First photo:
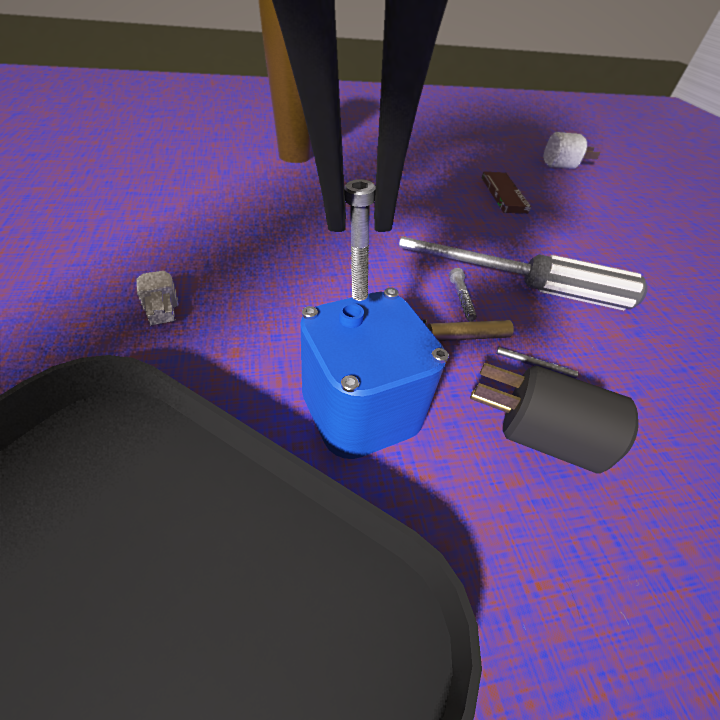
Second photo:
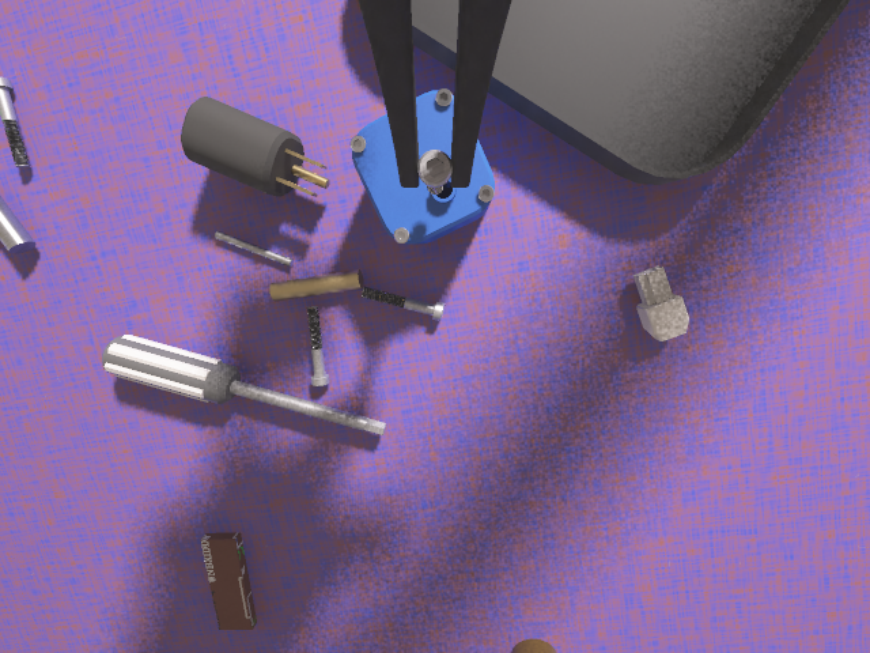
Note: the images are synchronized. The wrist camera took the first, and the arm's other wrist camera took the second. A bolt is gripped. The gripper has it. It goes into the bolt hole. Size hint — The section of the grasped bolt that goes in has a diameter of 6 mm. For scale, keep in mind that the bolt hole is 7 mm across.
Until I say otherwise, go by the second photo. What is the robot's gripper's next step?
Tilt the bolt's upper end 5° left, pivoting on its leading end. Move the bolt 2 mm right. Then guide it straight in.
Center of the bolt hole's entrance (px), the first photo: [351, 311]
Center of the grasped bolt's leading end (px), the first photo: [359, 296]
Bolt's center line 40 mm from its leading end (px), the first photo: [359, 189]
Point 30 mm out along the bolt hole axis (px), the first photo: [358, 241]
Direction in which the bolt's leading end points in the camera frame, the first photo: [0.00, 0.67, 0.74]
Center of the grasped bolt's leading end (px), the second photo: [435, 186]
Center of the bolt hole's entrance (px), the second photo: [443, 189]
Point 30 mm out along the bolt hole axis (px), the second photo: [436, 177]
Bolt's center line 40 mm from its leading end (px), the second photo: [435, 168]
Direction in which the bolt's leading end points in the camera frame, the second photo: [0.00, -0.19, 0.98]
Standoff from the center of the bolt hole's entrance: 8 mm
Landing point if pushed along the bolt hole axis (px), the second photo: [436, 188]
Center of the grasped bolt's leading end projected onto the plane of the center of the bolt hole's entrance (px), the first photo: [358, 311]
